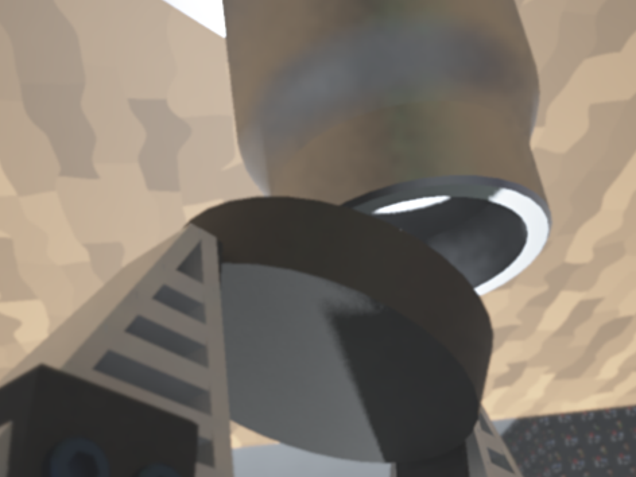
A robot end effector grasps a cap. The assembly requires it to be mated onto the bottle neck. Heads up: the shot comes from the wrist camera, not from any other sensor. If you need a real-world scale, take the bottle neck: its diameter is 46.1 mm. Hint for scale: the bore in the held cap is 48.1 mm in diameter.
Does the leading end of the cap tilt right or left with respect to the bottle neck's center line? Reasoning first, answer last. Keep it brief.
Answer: Leading end at (326, 312)
10 mm back along its center line: (307, 366)
If it were straight, that would be at (335, 372)
The difference has a component of 26.1 px left
At about 6.7 px/mm, that's 26.1 / 6.7 = 3.9 mm
Its tail end leans asin(3.9 / 10) = 23° that way, so its leading end points right
Answer: Right
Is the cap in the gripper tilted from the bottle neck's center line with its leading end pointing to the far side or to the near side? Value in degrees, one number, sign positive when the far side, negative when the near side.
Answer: +13
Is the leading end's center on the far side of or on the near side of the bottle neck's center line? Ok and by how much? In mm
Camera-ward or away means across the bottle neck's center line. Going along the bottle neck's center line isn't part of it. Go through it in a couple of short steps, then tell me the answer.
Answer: Leading end at (326, 312), bottle neck at (416, 260)
Gap along the axis ≈ 11.3 mm
Pushed straight on, it lands at (316, 249)
Its miss has a component of 29.0 px to the near side
Scale that way ≈ 2.9 px/mm
Offset = 29.0 / 2.9 = 10.0 mm
Answer: Near side, 10.0 mm
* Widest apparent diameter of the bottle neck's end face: 265 px
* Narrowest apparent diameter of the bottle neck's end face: 122 px
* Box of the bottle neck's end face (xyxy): [288, 184, 547, 317]
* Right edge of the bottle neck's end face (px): (547, 235)
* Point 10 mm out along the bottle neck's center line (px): (428, 312)
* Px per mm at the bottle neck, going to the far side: 2.7
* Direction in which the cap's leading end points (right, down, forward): [0.30, -0.79, 0.54]
